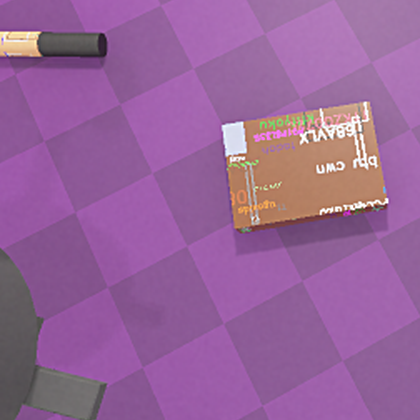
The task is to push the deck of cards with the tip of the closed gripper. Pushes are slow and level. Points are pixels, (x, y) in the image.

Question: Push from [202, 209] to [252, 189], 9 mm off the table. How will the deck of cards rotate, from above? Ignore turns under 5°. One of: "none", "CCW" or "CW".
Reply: none

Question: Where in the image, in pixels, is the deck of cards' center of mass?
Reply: [305, 167]

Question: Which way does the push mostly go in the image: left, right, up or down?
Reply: right
